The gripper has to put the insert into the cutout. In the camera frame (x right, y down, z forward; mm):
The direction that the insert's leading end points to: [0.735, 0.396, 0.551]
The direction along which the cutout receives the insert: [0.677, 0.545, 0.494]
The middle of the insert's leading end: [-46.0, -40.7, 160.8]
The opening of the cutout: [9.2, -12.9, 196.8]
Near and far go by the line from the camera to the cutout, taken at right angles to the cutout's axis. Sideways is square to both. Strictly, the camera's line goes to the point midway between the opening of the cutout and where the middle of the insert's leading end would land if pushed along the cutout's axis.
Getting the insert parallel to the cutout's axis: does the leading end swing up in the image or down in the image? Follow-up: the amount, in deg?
8° down
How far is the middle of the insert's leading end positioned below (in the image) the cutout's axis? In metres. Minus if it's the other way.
+0.013
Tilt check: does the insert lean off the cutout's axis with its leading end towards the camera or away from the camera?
Away
